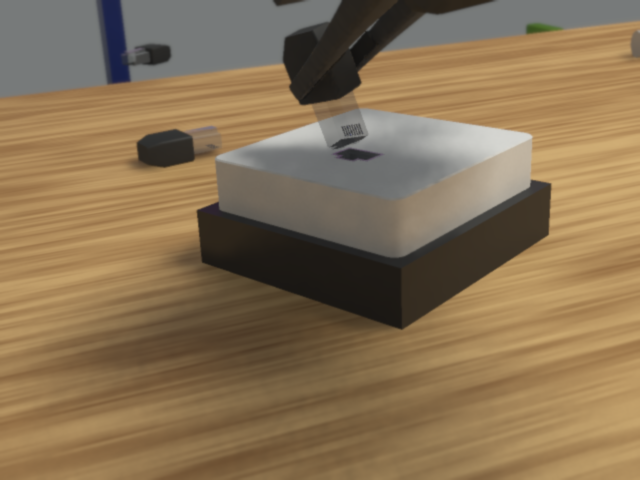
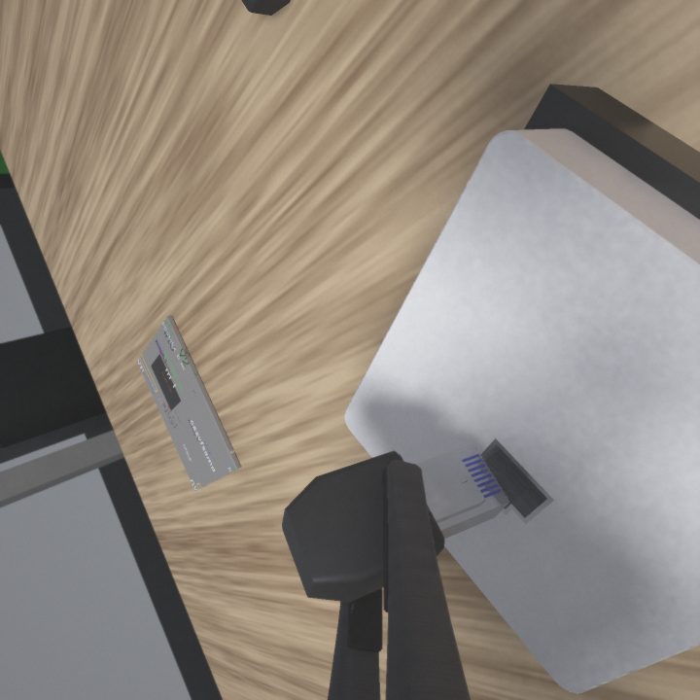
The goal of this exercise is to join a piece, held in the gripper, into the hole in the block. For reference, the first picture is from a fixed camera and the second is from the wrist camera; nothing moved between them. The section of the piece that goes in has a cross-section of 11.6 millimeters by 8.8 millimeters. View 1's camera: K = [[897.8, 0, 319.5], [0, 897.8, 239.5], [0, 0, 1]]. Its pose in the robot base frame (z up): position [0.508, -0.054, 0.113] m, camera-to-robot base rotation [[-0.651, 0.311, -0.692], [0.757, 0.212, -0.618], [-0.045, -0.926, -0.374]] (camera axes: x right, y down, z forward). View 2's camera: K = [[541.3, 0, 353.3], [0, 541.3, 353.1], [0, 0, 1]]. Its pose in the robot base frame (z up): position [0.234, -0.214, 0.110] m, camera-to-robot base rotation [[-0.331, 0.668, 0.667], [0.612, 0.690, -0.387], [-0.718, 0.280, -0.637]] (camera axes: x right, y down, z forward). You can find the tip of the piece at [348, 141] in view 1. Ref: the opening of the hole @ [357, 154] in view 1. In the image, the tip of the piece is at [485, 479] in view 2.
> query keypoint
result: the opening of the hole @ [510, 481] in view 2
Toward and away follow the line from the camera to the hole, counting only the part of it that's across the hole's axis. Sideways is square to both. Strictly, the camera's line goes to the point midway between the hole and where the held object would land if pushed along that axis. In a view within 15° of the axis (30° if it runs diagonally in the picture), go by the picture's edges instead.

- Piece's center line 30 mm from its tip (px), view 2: [330, 539]
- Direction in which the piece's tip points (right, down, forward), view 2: [0.90, -0.22, 0.38]

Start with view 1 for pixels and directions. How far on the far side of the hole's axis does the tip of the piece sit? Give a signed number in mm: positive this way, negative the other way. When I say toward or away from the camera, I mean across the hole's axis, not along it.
1.2

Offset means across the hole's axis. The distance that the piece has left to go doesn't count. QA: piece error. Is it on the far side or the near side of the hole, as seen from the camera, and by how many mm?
Far side, 1.2 mm
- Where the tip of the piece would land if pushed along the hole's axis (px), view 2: [496, 471]
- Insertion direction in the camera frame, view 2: [0.72, -0.28, 0.64]
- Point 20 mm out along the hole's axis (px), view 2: [441, 536]
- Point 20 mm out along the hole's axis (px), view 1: [355, 89]
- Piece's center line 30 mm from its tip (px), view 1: [313, 47]

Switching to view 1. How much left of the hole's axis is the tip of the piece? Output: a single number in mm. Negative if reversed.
2.7

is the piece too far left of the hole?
yes

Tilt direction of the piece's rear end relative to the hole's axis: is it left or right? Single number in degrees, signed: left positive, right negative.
18

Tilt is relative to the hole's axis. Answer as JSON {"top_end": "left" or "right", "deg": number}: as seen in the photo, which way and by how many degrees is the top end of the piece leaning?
{"top_end": "left", "deg": 18}
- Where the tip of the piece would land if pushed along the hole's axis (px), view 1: [348, 153]
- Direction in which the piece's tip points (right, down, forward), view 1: [0.35, 0.87, 0.33]
